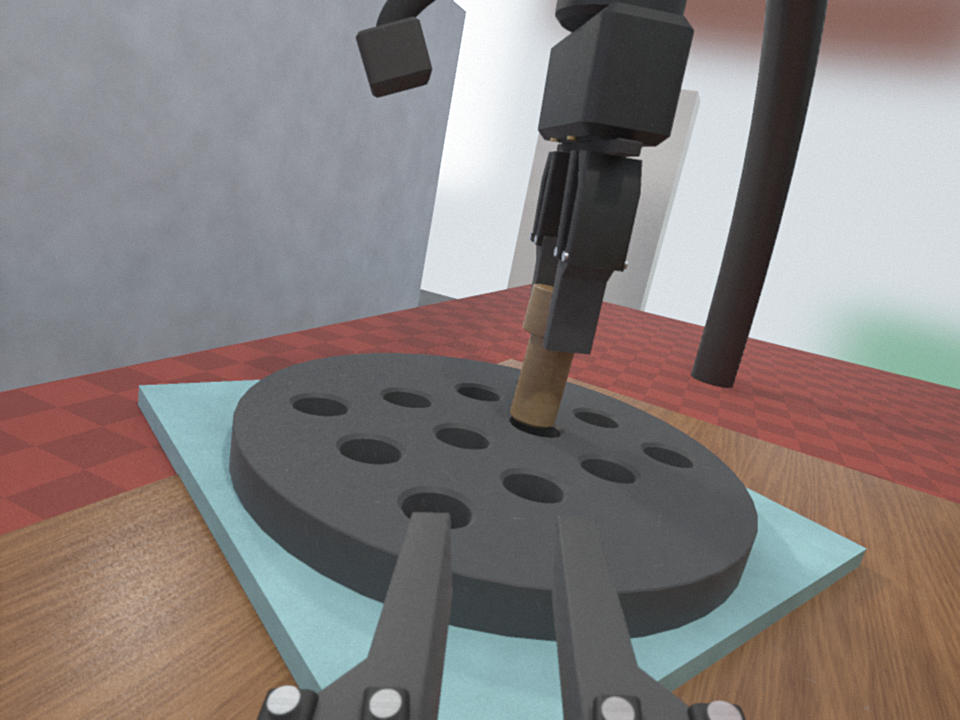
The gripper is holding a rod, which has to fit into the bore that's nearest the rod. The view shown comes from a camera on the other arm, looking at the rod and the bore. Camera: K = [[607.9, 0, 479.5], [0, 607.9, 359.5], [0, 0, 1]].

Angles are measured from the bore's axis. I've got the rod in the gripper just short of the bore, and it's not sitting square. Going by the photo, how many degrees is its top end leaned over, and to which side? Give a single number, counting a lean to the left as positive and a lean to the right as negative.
-2°
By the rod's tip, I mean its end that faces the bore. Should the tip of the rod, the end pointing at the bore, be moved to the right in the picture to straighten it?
Yes
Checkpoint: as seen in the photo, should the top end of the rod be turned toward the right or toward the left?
left
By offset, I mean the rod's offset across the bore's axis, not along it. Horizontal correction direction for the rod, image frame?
right
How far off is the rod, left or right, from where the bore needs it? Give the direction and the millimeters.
4 mm left
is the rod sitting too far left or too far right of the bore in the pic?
too far left
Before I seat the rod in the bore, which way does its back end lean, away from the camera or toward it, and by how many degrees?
Away from the camera, by 3 degrees.
